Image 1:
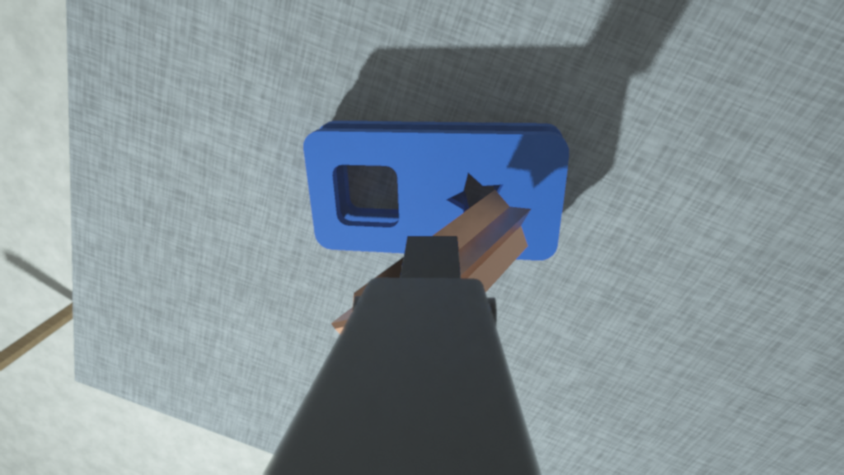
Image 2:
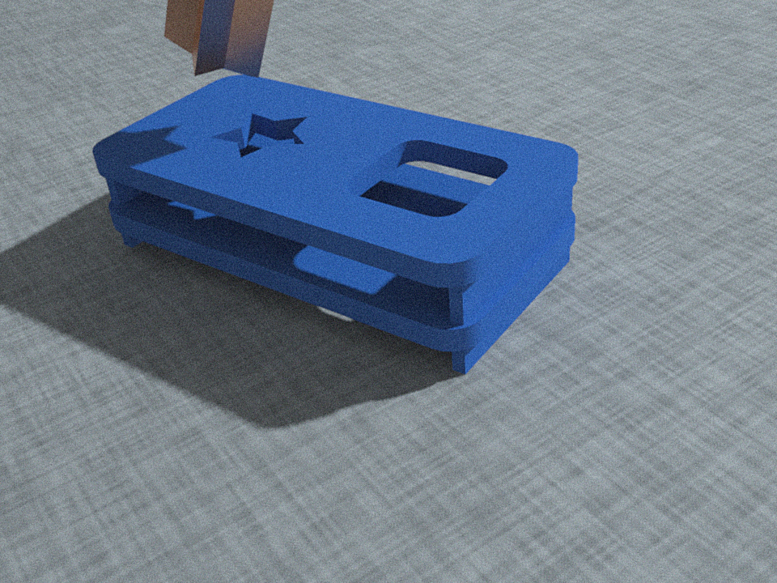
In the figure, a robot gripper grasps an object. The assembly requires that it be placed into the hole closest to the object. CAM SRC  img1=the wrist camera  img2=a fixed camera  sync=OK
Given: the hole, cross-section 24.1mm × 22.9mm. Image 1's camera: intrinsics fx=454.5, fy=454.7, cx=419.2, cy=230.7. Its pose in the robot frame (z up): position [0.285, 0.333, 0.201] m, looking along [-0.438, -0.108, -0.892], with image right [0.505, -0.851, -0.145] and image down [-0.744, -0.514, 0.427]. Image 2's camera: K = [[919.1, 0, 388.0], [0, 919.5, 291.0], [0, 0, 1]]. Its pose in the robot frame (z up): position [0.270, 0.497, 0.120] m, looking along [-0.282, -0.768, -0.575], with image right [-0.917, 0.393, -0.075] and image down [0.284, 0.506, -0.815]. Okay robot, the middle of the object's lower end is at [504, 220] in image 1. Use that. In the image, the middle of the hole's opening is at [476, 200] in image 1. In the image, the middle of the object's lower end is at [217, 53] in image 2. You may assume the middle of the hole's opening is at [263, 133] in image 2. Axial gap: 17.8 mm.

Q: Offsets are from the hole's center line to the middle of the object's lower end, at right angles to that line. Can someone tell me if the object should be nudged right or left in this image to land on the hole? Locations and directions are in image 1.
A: It should be nudged left.
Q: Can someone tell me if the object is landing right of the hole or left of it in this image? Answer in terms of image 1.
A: It's landing right of it.
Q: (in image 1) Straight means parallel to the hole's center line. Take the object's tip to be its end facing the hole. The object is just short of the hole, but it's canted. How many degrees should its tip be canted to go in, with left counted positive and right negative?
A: +24.1°
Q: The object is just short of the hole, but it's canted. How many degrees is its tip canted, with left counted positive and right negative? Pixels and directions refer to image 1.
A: -24.1°
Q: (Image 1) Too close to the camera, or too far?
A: Too far.
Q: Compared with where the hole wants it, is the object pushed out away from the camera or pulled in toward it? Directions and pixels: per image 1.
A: Pushed out
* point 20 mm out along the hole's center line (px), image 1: [475, 220]
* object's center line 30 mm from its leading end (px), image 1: [467, 253]
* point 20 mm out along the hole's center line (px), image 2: [249, 51]
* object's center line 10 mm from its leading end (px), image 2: [223, 16]
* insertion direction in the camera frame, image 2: [0.08, 0.81, 0.58]
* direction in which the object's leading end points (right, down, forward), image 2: [-0.26, 0.63, 0.73]
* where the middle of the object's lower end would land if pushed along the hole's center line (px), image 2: [231, 123]
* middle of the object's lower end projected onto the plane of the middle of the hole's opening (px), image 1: [503, 202]
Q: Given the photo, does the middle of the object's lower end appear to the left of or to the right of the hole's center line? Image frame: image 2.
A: left
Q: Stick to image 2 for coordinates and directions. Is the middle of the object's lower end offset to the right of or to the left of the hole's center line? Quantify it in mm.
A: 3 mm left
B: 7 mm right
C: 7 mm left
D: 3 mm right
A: C
